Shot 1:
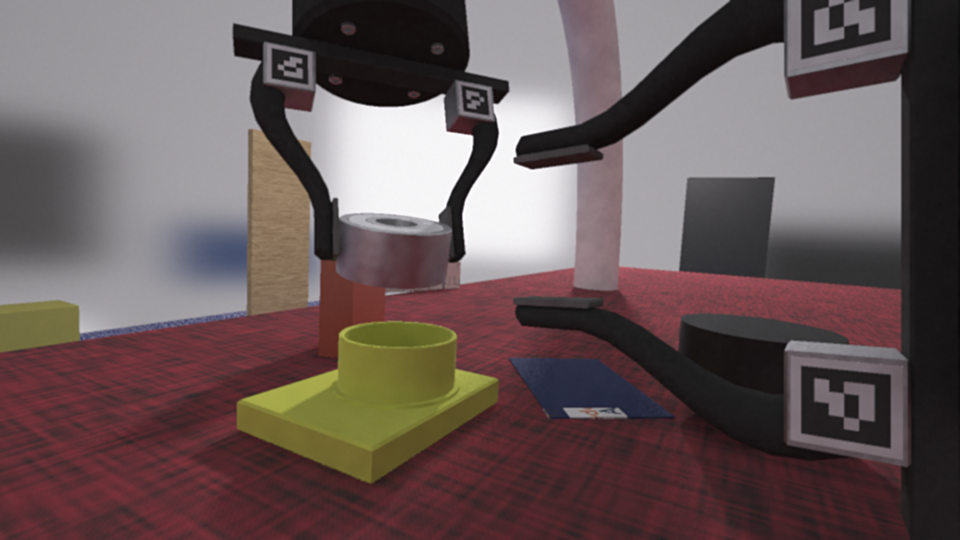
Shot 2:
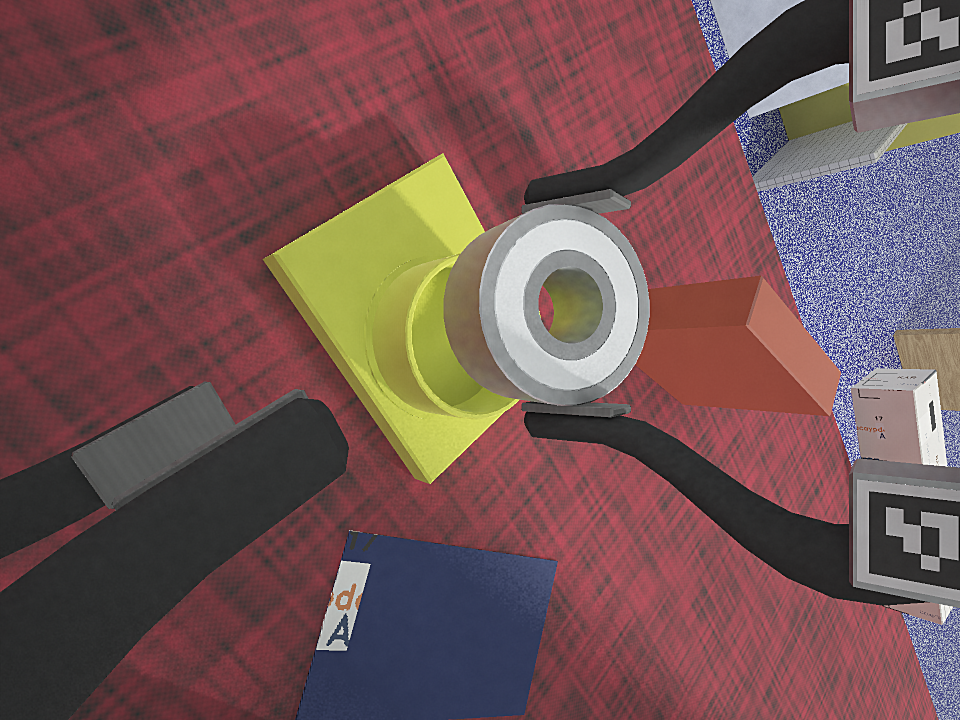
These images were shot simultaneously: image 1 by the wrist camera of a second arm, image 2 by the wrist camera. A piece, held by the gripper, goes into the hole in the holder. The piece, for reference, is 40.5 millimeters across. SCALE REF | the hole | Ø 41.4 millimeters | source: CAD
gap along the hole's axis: 24.5 mm
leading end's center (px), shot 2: [525, 311]
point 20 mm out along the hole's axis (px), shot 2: [528, 333]
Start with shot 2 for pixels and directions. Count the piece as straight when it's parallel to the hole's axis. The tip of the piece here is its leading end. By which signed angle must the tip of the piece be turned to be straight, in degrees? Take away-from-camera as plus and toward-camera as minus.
-10°
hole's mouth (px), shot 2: [480, 335]
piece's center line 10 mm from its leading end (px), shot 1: [394, 246]
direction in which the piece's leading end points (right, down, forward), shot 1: [-0.13, 0.96, 0.24]
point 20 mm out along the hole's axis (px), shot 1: [401, 282]
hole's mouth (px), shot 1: [399, 333]
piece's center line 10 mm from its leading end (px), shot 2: [548, 308]
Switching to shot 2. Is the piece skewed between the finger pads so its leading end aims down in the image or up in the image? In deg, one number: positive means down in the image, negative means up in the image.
0
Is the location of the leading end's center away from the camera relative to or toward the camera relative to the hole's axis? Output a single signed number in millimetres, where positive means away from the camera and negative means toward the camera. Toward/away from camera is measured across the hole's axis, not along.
-4.2
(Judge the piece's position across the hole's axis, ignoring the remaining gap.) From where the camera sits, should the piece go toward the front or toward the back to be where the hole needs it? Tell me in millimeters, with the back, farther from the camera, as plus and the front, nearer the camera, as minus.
+4.2 mm
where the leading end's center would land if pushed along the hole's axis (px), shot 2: [466, 317]
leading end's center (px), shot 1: [392, 272]
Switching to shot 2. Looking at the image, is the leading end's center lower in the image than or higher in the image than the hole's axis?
higher
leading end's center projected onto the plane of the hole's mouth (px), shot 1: [390, 336]
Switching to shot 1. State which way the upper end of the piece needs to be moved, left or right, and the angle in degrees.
Left, 3 degrees
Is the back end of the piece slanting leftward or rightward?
It slants rightward.
